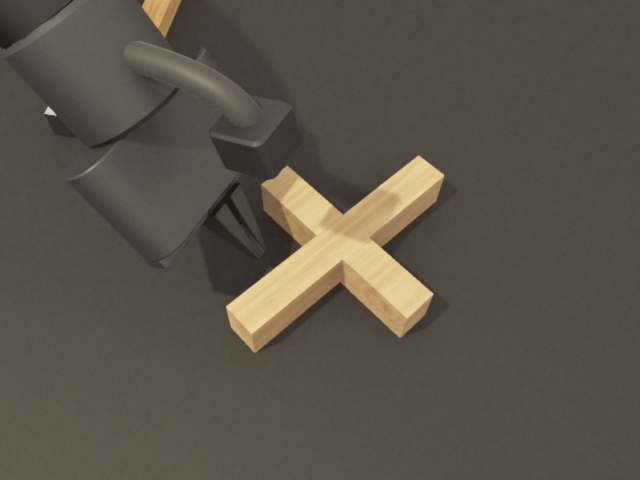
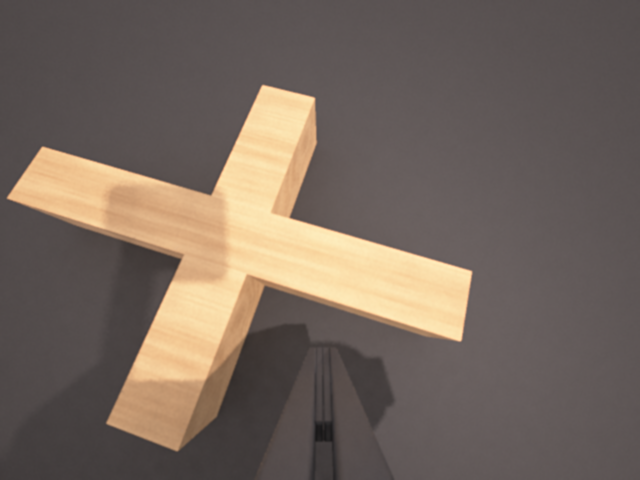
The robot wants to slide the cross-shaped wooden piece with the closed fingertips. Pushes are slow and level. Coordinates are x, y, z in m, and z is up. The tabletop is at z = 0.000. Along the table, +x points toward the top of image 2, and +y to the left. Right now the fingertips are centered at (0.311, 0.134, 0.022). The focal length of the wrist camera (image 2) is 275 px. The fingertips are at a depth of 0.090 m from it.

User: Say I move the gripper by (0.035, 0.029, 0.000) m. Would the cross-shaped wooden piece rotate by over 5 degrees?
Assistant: No

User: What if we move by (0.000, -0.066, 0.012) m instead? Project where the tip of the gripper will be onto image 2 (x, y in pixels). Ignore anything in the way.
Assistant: (555, 359)
